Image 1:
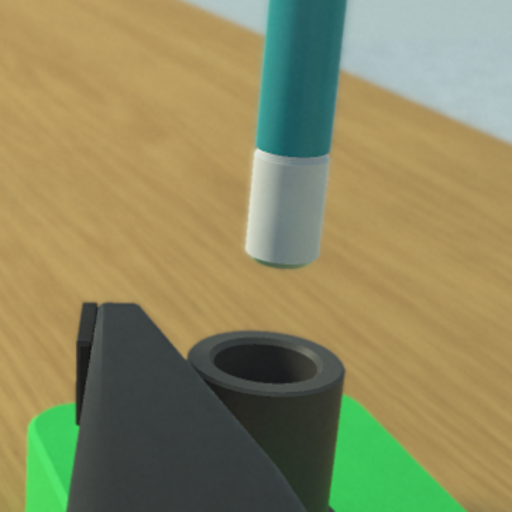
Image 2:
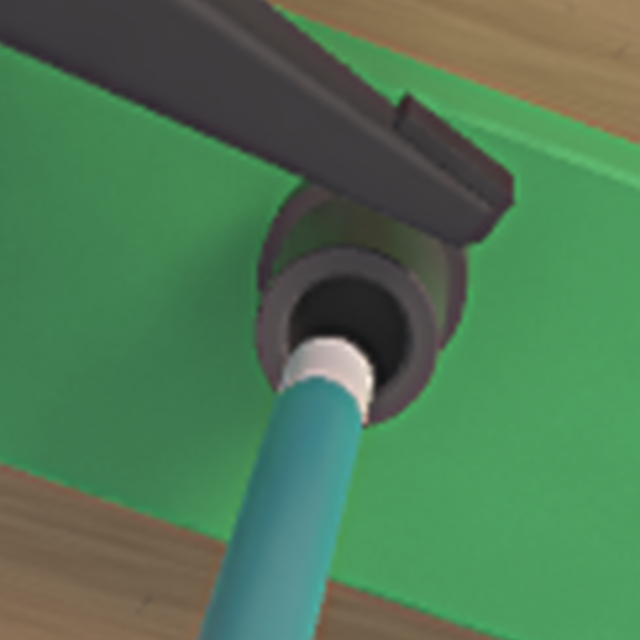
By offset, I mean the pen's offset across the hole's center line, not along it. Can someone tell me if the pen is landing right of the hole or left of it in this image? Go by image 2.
It's landing left of it.
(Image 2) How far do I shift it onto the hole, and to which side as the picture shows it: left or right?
1 mm to the right
